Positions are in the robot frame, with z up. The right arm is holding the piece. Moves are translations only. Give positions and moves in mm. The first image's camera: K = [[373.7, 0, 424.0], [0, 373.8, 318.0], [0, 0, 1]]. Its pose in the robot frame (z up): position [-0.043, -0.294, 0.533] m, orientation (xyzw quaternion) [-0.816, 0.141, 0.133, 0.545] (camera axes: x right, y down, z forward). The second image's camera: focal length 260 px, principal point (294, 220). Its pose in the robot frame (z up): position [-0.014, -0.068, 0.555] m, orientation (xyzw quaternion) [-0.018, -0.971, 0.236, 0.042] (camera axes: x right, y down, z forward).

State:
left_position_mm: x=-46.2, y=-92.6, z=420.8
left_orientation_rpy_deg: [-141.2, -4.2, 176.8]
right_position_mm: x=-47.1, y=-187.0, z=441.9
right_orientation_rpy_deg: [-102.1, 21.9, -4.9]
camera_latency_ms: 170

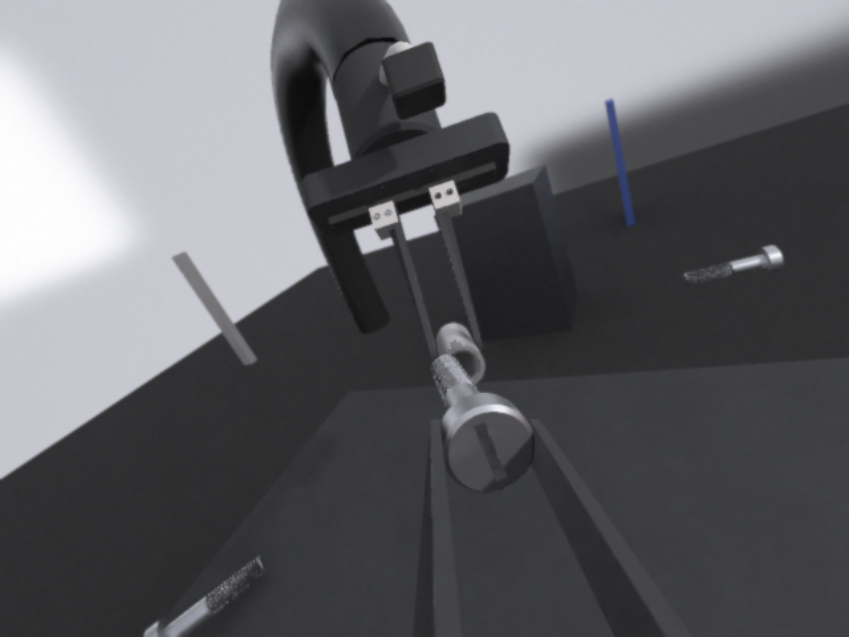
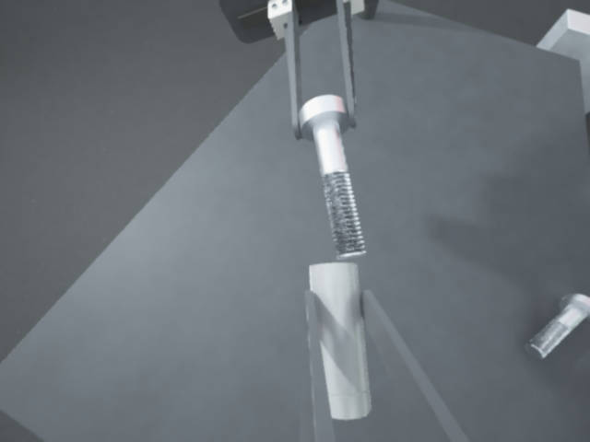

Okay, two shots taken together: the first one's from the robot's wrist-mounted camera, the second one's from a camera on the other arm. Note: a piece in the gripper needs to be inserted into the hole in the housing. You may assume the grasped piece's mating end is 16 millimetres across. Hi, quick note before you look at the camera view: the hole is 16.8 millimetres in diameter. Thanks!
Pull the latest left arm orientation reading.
[-141.2, -4.2, 176.8]
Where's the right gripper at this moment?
x=-47.1, y=-187.0, z=441.9
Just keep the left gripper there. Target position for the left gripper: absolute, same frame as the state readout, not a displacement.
x=-46.2, y=-92.6, z=420.8
